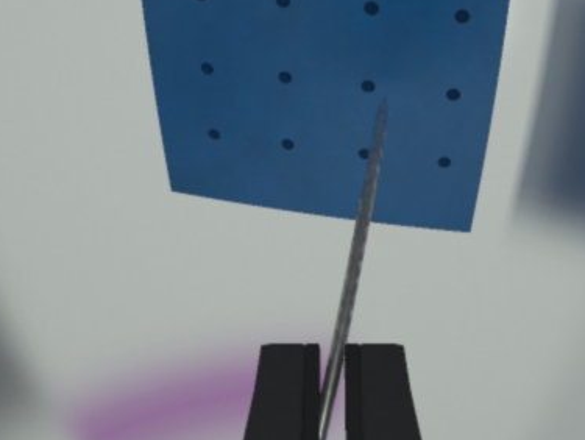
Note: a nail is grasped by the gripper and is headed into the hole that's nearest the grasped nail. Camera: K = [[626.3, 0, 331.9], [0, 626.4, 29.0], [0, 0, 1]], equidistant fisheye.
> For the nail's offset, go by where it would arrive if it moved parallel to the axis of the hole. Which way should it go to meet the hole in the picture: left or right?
Left
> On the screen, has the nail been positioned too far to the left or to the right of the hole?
It has been positioned too far to the right.
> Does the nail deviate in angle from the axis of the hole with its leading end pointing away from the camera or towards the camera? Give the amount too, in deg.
25 deg towards
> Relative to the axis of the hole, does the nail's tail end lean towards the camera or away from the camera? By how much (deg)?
25 deg away
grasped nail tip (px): (385, 97)
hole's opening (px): (368, 86)
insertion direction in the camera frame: [0.19, -0.43, 0.88]
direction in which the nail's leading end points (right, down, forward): [0.19, -0.77, 0.61]
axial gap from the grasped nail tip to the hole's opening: 2.7 mm
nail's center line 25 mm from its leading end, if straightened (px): (362, 199)
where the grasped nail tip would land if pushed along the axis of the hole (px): (387, 88)
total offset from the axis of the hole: 3.2 mm
